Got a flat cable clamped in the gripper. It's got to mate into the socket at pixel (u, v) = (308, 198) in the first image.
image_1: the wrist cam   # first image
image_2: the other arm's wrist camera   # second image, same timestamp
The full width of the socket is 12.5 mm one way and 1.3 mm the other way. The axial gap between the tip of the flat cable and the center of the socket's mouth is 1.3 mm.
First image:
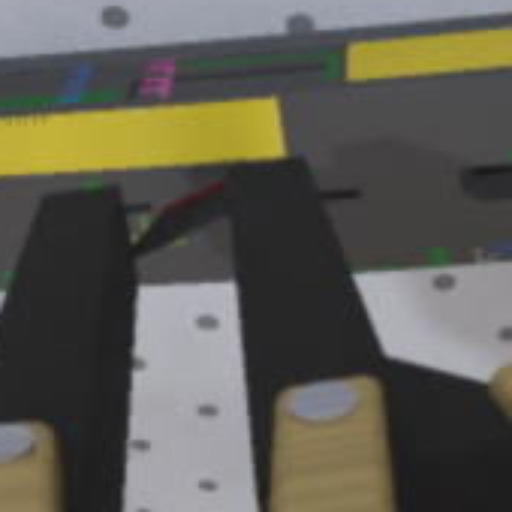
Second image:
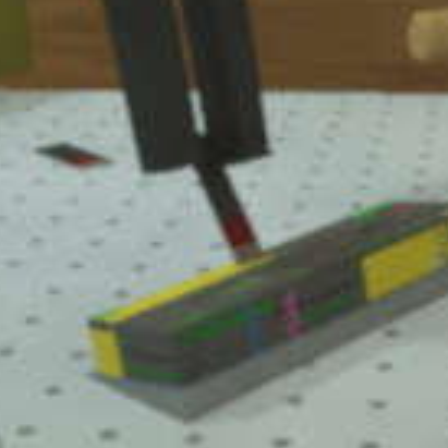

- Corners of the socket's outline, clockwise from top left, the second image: (278,263), (318,247), (322,247), (282,264)
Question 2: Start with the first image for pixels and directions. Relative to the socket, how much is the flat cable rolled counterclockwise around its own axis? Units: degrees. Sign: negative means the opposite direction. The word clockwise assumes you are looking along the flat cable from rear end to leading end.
20
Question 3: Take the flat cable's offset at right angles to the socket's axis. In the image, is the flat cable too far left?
Yes
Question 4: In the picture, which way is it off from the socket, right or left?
left
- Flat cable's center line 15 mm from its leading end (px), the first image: (197,207)
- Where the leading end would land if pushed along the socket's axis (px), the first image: (218,175)
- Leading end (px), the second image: (252,262)
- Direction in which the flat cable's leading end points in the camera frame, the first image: [0.17, -0.02, 0.98]
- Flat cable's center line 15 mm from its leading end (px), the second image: (223,198)
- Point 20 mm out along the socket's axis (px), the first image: (299,301)
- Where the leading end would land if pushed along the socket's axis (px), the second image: (253,268)
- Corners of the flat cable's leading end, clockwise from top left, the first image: (171,198), (261,158), (263,162), (173,203)
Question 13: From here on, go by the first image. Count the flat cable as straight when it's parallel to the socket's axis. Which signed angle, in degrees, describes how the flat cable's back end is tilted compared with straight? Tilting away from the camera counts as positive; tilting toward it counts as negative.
-21°
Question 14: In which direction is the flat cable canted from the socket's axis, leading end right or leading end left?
Right
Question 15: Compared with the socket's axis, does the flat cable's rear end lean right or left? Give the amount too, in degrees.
5° left
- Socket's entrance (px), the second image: (300,255)
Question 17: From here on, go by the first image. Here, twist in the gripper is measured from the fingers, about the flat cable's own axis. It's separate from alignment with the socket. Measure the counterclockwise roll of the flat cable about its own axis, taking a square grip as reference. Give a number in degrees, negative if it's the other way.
17
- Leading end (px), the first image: (217,181)
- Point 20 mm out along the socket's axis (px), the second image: (284,164)
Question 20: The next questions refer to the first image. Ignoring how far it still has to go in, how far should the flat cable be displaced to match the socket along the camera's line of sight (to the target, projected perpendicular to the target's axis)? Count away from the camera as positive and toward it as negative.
+2 mm
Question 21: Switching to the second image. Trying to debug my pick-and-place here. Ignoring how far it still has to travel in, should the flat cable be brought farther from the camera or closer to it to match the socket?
Farther
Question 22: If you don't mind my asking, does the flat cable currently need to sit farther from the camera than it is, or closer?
farther
